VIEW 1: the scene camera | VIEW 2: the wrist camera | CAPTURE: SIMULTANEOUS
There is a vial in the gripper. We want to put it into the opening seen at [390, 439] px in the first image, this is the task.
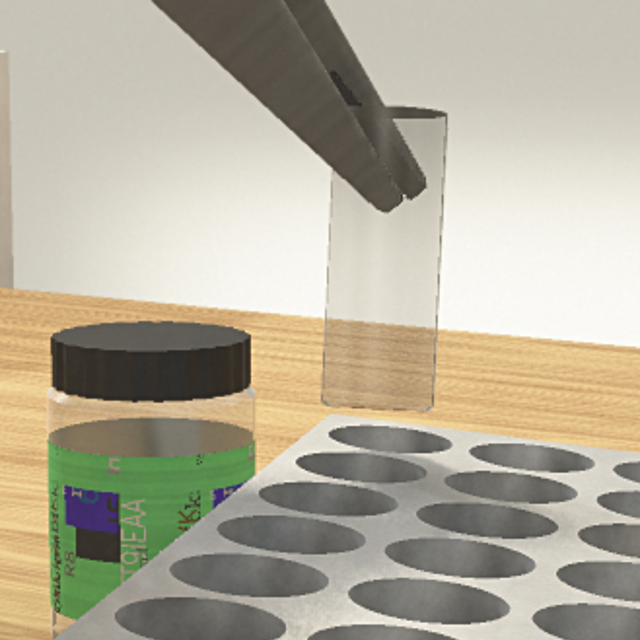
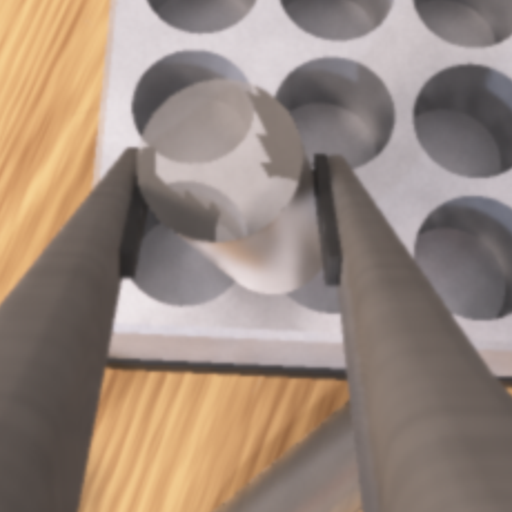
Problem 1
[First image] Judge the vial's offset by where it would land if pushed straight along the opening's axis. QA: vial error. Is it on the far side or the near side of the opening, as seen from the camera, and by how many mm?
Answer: Near side, 16.9 mm

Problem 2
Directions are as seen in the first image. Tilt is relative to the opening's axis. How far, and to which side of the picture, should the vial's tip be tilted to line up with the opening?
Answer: 3° to the left

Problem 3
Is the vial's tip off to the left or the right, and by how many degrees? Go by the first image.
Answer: The right, 3°

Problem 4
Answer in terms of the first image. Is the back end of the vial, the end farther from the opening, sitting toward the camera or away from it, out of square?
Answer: Away from it

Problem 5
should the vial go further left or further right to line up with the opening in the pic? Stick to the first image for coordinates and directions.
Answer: further right
